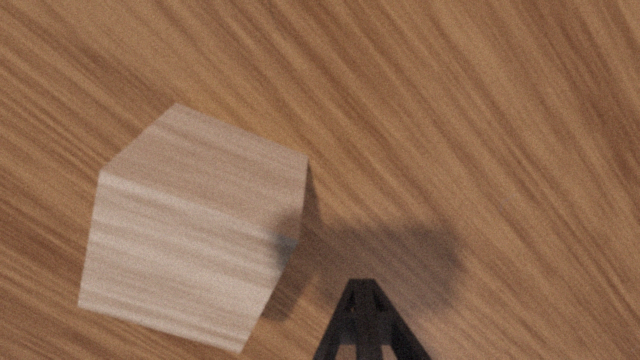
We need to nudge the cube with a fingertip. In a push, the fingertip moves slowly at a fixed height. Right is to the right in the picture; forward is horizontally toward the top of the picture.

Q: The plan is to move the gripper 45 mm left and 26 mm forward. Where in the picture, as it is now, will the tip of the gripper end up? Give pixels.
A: (203, 216)

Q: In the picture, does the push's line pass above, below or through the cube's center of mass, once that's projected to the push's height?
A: Above it

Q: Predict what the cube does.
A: It slides, and turns counterclockwise by about 25° (seen from above).
